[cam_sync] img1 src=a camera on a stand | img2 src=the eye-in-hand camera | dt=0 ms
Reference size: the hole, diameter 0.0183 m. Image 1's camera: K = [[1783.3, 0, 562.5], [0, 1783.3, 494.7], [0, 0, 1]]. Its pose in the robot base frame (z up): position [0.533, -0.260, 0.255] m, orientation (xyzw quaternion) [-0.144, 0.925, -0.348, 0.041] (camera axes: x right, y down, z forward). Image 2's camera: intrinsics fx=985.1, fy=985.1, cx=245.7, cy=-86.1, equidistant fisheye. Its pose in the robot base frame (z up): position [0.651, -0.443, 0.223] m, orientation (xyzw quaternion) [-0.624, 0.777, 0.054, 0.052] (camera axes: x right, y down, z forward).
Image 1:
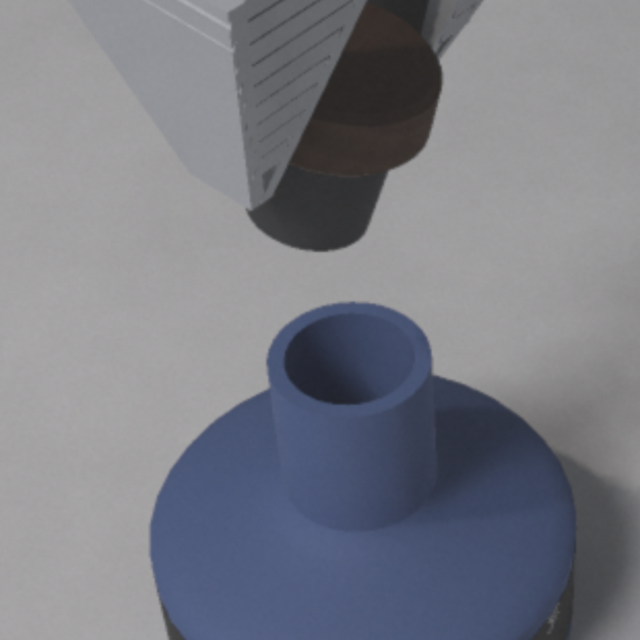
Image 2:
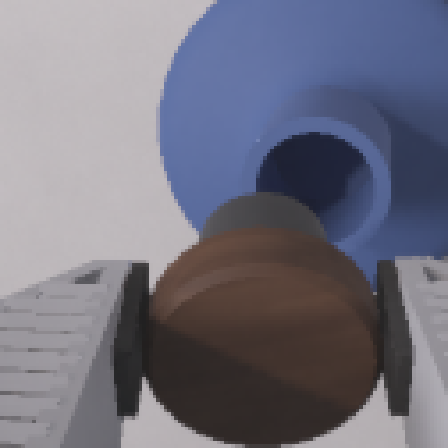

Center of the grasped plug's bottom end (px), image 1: (307, 209)
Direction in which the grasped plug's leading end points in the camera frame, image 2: [0.01, -0.21, 0.98]
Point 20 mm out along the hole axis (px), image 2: (302, 233)
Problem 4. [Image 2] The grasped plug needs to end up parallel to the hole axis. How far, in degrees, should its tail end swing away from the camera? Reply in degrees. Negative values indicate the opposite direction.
-9
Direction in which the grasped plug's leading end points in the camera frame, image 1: [-0.26, 0.65, 0.72]
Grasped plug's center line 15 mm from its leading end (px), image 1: (327, 113)
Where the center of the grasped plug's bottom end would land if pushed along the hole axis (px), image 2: (288, 181)
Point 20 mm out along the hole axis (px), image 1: (339, 249)
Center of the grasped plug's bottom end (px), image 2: (262, 247)
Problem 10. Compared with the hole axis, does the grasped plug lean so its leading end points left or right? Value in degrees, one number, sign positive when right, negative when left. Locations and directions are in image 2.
-11
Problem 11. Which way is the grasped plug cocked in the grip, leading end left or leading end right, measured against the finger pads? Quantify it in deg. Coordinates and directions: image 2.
0 deg
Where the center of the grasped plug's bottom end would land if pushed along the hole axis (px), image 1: (325, 372)
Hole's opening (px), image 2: (315, 189)
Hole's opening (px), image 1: (349, 358)
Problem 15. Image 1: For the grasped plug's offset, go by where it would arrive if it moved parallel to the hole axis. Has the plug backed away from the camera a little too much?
No
